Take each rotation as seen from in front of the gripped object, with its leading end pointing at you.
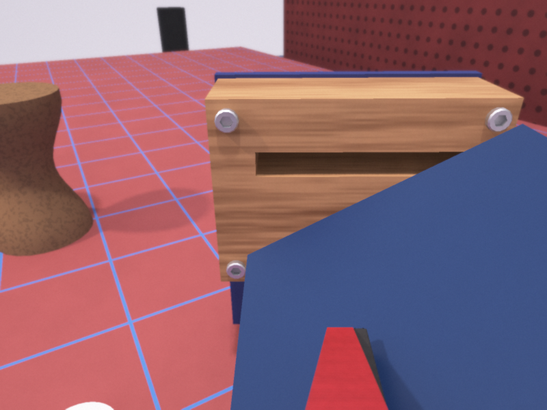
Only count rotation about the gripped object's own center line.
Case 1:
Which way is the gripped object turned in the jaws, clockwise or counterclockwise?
Clockwise
